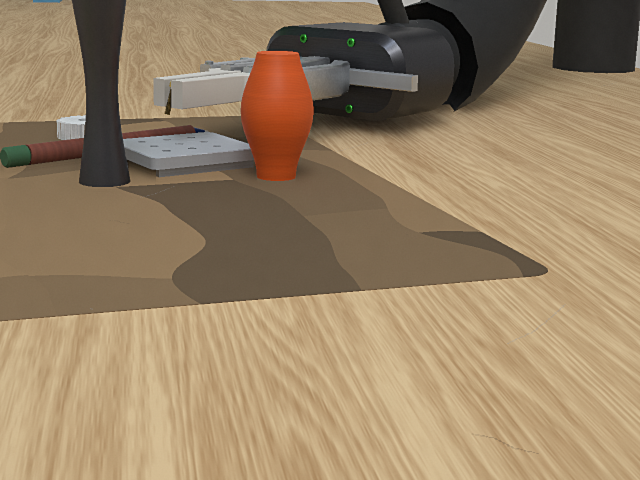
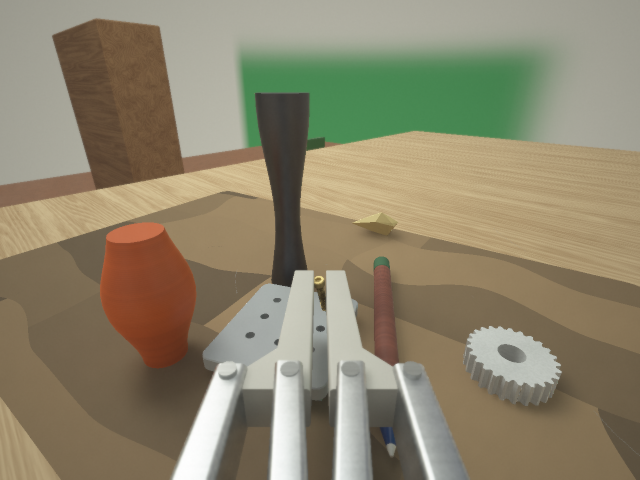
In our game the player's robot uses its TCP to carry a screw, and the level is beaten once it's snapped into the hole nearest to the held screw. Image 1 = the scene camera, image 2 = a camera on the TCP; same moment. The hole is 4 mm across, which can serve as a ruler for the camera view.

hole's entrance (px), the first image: [166, 139]
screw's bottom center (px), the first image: [166, 114]
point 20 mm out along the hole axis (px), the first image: [166, 98]
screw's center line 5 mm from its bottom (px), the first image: [169, 104]
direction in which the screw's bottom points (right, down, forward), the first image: [-0.27, 0.94, 0.21]
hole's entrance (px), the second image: [320, 328]
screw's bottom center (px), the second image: [325, 308]
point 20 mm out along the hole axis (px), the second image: [320, 289]
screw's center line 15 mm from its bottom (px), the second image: [318, 281]
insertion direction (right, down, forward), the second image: [0.00, 0.91, 0.42]
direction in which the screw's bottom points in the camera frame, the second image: [0.17, 0.80, 0.57]
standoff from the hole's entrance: 12.0 mm
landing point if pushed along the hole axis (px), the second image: [324, 331]
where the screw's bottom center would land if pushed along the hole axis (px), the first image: [167, 138]

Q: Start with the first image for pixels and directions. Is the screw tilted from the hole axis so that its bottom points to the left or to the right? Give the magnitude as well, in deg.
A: left, 15°

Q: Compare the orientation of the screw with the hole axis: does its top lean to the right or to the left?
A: right

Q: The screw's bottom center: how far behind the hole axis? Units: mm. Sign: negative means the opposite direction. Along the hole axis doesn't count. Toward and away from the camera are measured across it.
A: 2.9

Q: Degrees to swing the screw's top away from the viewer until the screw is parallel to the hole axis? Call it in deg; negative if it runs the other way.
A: 0

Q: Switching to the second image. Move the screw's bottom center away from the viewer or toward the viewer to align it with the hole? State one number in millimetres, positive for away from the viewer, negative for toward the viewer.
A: 2.1
